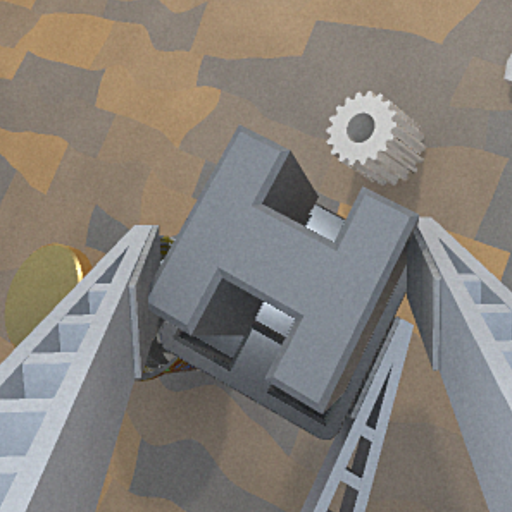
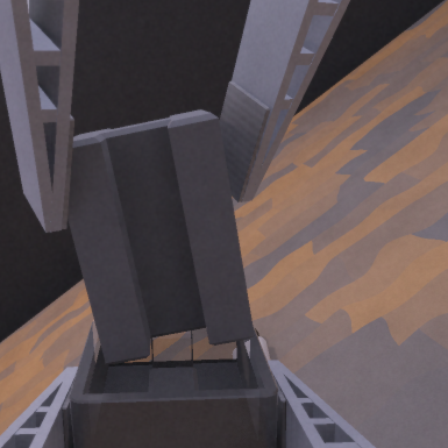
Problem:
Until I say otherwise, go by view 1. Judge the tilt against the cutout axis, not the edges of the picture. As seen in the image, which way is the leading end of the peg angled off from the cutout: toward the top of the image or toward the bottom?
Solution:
bottom
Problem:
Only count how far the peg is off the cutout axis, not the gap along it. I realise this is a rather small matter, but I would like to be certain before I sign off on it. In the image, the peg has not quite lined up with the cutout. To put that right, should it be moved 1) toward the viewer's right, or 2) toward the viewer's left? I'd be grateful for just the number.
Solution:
2
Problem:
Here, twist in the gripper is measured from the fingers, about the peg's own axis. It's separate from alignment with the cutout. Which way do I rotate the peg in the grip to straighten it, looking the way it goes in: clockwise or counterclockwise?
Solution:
counterclockwise
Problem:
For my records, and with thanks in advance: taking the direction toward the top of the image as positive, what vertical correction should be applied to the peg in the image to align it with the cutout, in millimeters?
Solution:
-4.9 mm
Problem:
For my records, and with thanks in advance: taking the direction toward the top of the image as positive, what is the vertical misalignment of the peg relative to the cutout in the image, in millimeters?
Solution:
+4.9 mm
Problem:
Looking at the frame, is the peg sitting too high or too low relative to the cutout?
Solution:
Too high
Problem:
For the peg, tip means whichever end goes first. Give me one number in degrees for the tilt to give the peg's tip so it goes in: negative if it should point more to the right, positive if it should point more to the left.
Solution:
+8°
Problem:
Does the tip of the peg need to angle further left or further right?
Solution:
Further left
